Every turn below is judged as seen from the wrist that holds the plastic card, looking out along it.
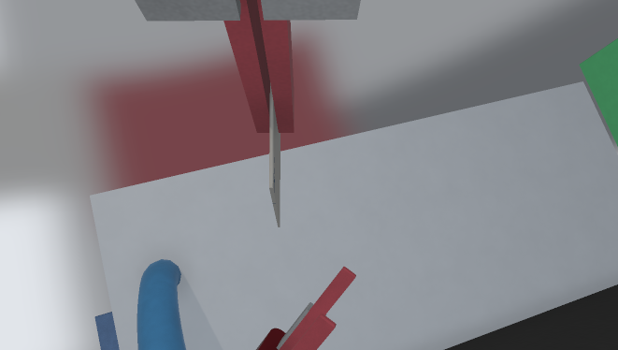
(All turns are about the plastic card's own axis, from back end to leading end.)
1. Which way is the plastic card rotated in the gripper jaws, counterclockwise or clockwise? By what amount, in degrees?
0.0 deg
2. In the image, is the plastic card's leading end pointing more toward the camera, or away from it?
Away
